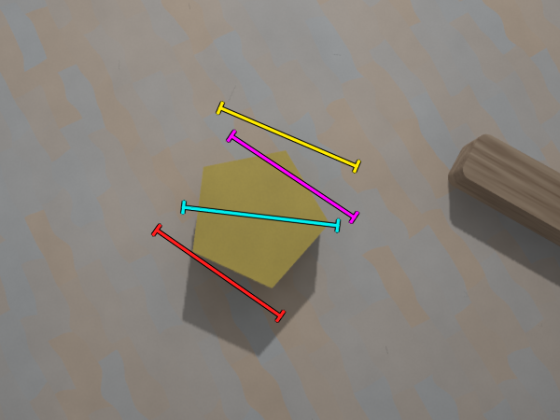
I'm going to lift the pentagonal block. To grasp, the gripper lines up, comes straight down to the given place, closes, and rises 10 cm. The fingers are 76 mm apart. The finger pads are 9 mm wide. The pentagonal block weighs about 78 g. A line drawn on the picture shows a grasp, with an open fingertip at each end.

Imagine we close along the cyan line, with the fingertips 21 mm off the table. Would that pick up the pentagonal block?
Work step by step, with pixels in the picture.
Open fingertips: (183, 207) and (337, 225)
Way in: clear.
The fingers overlap it by 9 mm from their tips.
Width at the pads: 62 mm
Once gripped, the pads press on it head-on.
Weight: about 78 g
Center of mass: (255, 218), 3 mm horizontally from the middle of where it's gripped
The pads can hold that.
Answer: Yes.
